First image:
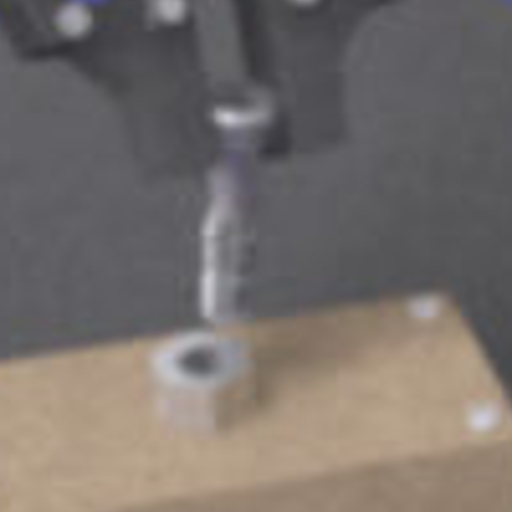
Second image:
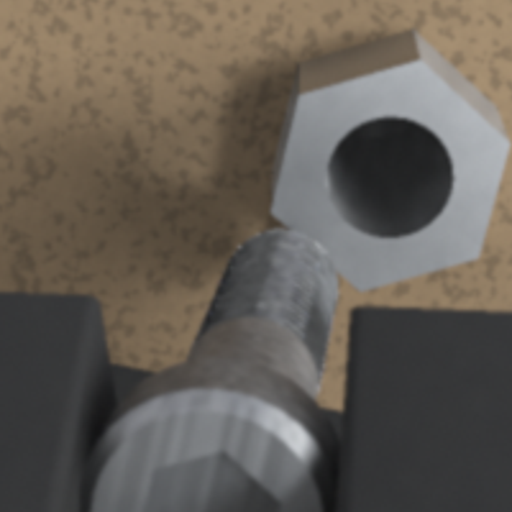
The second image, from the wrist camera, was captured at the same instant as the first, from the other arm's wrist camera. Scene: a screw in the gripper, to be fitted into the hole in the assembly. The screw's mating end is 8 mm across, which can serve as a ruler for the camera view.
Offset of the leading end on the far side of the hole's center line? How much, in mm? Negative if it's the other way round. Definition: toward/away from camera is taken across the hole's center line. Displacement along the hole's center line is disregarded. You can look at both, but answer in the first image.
+8.8
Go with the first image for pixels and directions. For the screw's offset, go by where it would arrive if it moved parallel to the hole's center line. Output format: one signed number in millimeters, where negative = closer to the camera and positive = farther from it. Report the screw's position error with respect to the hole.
8.8
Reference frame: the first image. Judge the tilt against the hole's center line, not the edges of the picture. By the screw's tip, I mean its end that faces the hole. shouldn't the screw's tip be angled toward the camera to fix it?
yes
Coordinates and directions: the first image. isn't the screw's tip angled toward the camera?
no
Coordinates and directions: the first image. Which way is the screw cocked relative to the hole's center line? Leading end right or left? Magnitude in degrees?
Left, 5.9°
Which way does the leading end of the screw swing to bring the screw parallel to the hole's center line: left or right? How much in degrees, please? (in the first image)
Right, 5.9°
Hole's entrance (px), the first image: (202,360)
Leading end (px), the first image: (226,312)
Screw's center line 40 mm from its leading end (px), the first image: (239,105)
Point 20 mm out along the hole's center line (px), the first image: (194,256)
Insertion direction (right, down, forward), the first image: [0.03, 0.88, 0.47]
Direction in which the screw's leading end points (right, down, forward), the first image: [-0.08, 0.86, 0.51]
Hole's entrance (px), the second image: (390,178)
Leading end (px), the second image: (281,283)
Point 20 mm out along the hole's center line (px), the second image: (406,280)
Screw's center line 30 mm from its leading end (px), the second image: (233,438)
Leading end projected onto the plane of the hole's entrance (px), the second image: (281,267)
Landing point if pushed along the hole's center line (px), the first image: (227,328)
